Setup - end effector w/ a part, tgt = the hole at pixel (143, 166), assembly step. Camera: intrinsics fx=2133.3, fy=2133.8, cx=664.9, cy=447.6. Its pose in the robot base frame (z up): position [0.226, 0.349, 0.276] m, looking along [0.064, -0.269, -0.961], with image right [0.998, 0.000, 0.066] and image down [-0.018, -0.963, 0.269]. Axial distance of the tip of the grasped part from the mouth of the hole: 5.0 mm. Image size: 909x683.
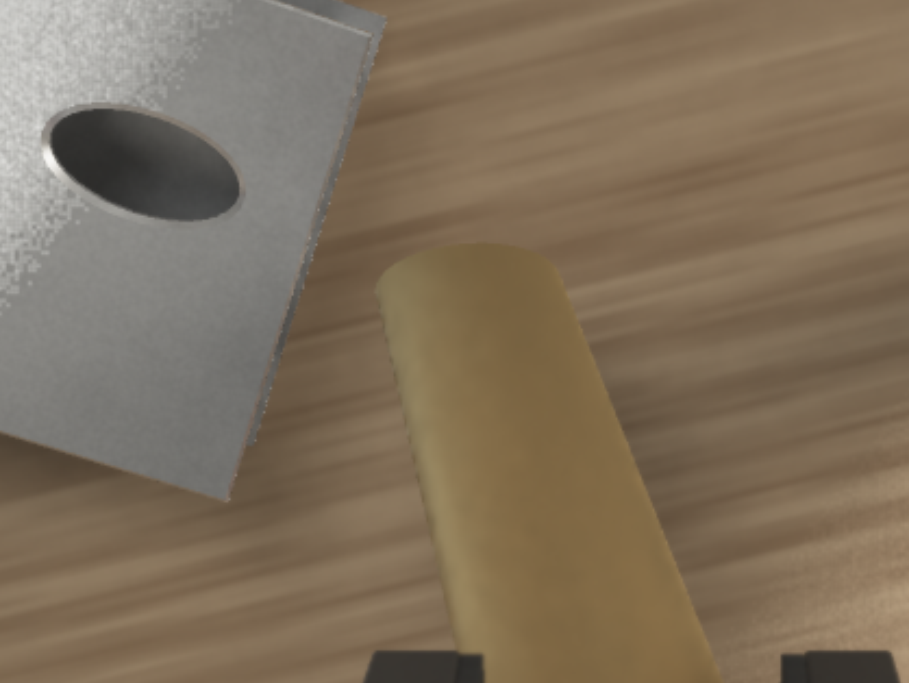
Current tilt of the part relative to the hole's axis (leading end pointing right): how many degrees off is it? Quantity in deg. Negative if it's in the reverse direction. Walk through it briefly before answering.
Leading end at [467, 283]
50 mm back along its center line: [537, 506]
If it were straight, that would be at [455, 388]
The difference has a component of 79.0 px right
At about 10.67 px/mm, that's 79.0 / 10.67 = 7.4 mm
Its tail end leans asin(7.4 / 50) = 9° that way, so its leading end points left
Final answer: -9
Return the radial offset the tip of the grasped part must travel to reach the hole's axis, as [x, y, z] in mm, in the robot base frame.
[-36.8, 13.1, 0.0]
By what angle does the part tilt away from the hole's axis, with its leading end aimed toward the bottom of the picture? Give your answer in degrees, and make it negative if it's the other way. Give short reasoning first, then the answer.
Leading end at [467, 283]
50 mm back along its center line: [537, 506]
If it were straight, that would be at [455, 388]
The difference has a component of 125.6 px toward the bottom of the picture
At about 10.25 px/mm, that's 125.6 / 10.25 = 12.3 mm
Its tail end leans asin(12.3 / 50) = 14° that way, so its leading end points toward the top of the picture
Final answer: -14
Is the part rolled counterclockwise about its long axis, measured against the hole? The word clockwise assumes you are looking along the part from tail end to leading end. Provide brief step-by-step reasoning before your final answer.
Across its leading end, its midline runs from [381, 289] to [553, 277]
Matched to the hole, that would run from [385, 262] to [548, 304]
So it's rolled about 20° counterclockwise
Final answer: yes
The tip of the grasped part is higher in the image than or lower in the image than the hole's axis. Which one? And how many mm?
lower, 13.1 mm
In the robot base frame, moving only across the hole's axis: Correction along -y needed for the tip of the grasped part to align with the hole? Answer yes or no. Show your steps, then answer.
Move right ≈ -36.8 mm, along [1.00, 0.00, 0.00]
Move toward the bottom of the picture ≈ -13.1 mm, along [0.00, -1.00, 0.00]
y: -36.8 × 0.0 + -13.1 × -1.0 = 13.1 mm
Final answer: no
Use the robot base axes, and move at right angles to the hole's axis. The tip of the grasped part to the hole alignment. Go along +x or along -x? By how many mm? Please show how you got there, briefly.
Move right ≈ -36.8 mm, along [1.00, 0.00, 0.00]
Move toward the bottom of the picture ≈ -13.1 mm, along [0.00, -1.00, 0.00]
x: -36.8 × 1.0 + -13.1 × 0.0 = -36.8 mm
Final answer: -x, 36.8 mm
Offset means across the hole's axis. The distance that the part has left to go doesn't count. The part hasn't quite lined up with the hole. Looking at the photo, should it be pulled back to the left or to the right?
It should be pulled back to the left.
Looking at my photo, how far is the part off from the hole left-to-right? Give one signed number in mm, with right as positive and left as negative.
+36.8 mm
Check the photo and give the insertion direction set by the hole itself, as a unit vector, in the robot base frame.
[0.00, 0.00, -1.00]
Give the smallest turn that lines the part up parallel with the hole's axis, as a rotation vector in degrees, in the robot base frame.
[-14, -9, 0]
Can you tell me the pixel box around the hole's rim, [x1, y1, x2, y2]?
[47, 109, 238, 222]
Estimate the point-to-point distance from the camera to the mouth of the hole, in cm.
25.4 cm
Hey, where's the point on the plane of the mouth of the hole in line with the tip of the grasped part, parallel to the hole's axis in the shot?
[468, 275]
